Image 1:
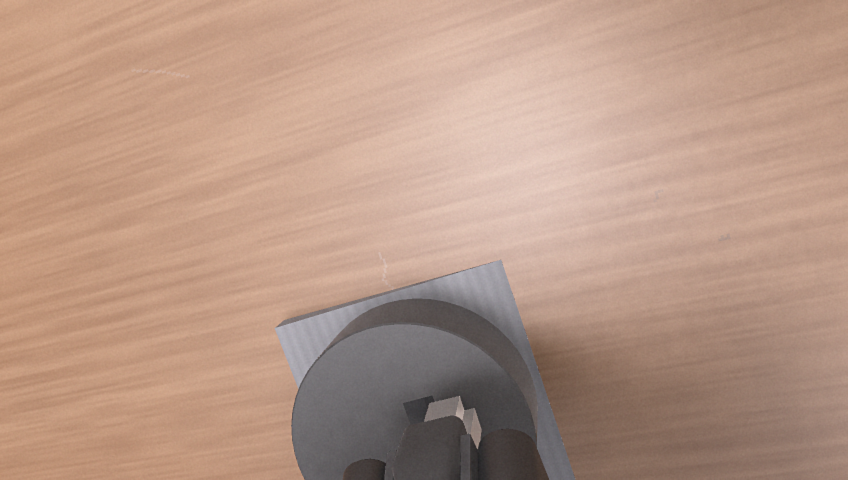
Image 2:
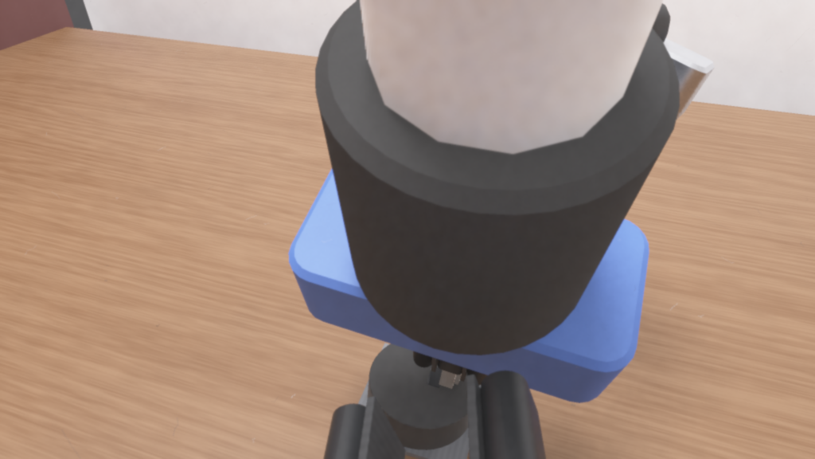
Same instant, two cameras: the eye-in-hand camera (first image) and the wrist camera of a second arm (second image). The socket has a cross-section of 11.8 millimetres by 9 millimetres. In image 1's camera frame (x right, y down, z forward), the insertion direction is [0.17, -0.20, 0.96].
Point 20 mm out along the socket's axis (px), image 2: (440, 350)
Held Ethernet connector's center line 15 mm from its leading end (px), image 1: (445, 461)
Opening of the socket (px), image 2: (435, 376)
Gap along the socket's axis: 2.6 mm
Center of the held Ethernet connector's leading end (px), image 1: (452, 424)
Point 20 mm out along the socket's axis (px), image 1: (408, 473)
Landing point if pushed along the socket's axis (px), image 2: (447, 380)
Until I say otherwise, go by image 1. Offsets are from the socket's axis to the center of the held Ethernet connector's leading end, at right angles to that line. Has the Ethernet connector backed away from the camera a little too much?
No
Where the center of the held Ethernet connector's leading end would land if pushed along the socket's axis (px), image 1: (454, 418)
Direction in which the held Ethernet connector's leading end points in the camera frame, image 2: [-0.12, 0.78, 0.62]
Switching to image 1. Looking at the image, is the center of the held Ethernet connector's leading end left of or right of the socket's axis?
Right
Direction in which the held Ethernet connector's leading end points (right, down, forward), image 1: [0.14, -0.21, 0.97]
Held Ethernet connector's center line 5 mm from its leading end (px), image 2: (450, 371)
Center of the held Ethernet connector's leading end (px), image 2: (448, 377)
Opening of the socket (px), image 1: (426, 424)
